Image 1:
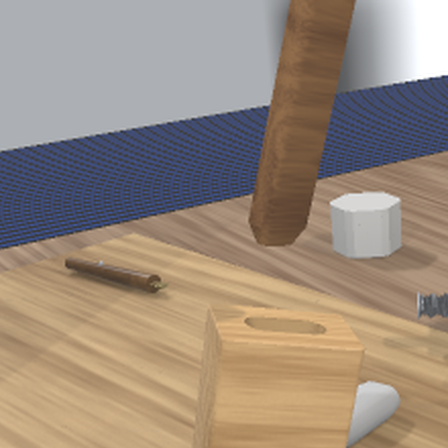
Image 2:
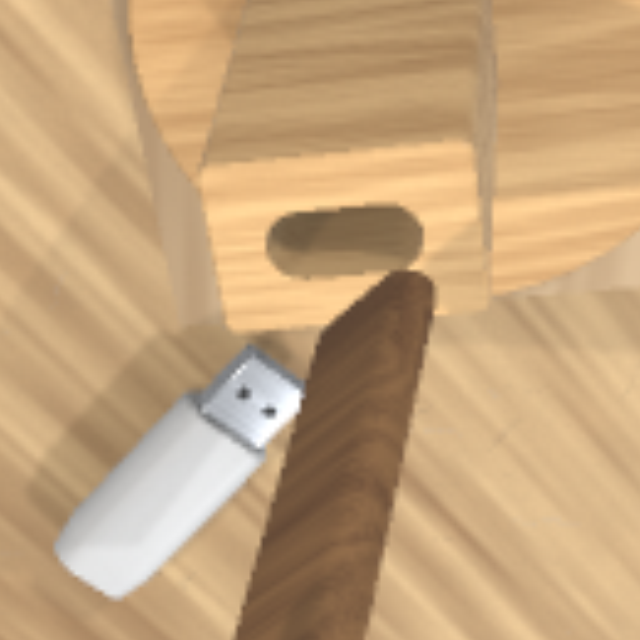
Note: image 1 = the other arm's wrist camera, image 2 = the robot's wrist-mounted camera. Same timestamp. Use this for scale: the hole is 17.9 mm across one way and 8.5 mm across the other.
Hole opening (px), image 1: (285, 325)
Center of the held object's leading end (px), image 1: (274, 243)
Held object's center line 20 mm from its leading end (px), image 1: (294, 142)
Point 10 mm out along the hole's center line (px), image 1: (292, 280)
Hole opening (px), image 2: (344, 242)
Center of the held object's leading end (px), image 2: (381, 299)
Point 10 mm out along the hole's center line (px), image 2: (337, 287)
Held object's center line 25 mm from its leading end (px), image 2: (347, 437)
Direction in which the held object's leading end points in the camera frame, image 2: [0.18, -0.66, 0.73]
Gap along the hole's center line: 18.1 mm
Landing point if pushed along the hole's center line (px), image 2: (391, 216)
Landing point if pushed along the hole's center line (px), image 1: (262, 328)
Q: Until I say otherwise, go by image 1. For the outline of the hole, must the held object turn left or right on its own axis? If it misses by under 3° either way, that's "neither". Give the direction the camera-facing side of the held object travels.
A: Left
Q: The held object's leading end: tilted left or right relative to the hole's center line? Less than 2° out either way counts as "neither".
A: Left
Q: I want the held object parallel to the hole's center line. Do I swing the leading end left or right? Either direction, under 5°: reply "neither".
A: neither
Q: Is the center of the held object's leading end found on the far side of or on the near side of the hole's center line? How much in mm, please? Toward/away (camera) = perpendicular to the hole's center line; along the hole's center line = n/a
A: 3.9 mm to the near side
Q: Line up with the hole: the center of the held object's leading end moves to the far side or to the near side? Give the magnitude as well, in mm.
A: 3.9 mm to the far side
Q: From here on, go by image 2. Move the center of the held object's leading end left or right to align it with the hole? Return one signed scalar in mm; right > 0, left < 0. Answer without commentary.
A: -4.8
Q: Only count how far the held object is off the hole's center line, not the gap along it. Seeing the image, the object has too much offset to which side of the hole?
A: The right
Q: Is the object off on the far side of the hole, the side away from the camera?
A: No
